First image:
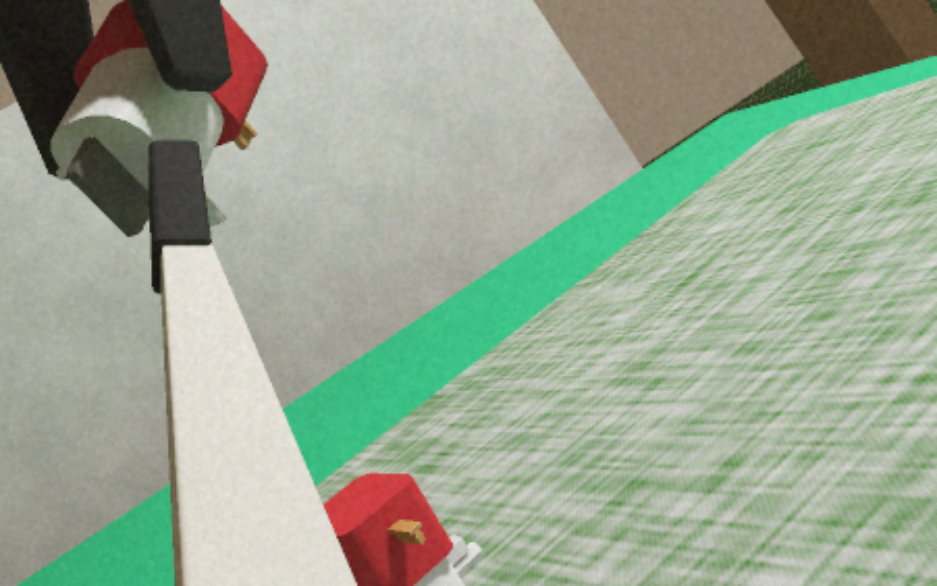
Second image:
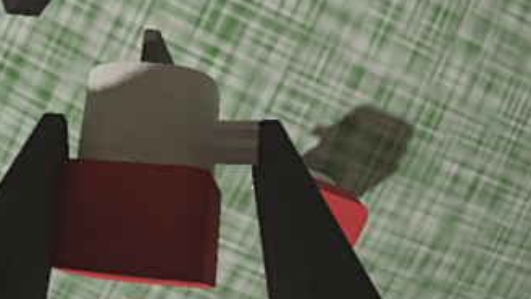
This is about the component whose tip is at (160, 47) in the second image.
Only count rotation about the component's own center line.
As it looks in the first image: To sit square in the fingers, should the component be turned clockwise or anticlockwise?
anticlockwise
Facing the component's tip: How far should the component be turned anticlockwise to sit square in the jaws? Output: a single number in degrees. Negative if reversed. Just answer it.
11
